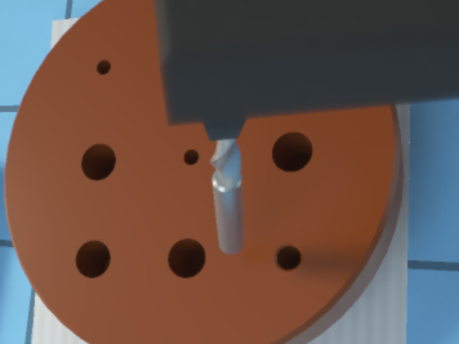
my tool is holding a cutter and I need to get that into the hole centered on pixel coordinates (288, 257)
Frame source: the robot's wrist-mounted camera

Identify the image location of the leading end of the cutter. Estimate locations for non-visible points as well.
(231, 244)

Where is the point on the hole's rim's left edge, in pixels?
(276, 258)

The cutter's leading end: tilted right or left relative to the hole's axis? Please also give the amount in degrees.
left, 14°

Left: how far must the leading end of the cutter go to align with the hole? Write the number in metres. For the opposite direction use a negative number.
-0.0144

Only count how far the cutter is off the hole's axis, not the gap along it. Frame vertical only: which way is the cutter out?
Toward the top

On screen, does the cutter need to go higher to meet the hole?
No

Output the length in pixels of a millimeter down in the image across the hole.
3.3

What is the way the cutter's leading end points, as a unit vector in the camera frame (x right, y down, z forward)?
[0.04, 0.33, 0.94]

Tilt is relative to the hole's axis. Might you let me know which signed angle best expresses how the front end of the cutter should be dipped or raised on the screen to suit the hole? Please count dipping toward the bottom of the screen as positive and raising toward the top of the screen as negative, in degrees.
-14°

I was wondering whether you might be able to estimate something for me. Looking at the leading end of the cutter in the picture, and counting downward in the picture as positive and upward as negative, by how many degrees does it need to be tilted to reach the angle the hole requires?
-14°

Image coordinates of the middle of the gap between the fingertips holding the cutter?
(221, 119)

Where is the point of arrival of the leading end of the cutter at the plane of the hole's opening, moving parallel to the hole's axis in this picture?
(241, 251)

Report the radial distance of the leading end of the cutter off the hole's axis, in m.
0.0146 m
